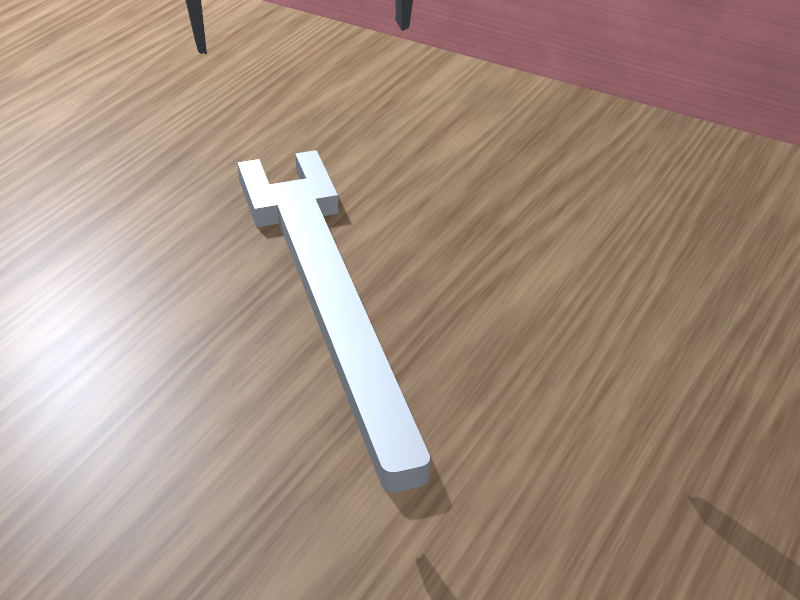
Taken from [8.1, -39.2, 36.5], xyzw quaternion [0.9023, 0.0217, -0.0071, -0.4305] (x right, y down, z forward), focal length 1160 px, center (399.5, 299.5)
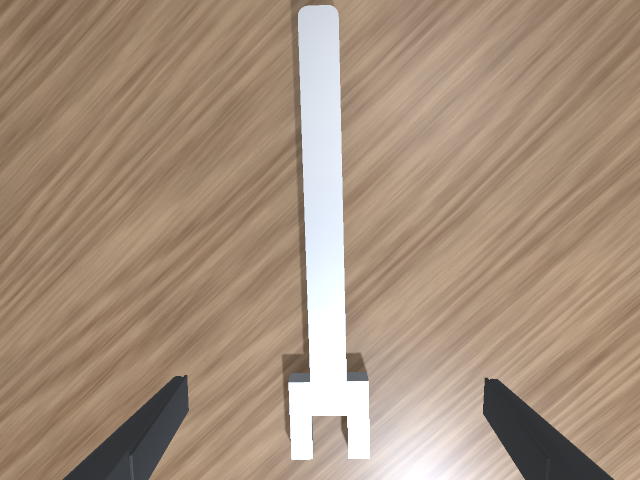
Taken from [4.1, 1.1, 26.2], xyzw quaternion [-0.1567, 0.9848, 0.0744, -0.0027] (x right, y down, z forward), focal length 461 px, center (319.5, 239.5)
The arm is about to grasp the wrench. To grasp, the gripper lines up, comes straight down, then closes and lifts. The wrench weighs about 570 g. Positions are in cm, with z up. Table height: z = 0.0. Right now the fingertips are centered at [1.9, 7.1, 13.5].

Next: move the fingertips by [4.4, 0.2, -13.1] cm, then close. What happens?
A finger hits the wrench on the way in.

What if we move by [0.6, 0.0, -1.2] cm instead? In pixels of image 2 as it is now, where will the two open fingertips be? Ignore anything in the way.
[181, 369] and [453, 371]

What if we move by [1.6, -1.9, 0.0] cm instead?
[152, 315] and [454, 316]

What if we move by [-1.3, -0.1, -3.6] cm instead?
[252, 355] and [486, 357]

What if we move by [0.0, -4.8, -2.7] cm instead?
[250, 226] and [509, 226]
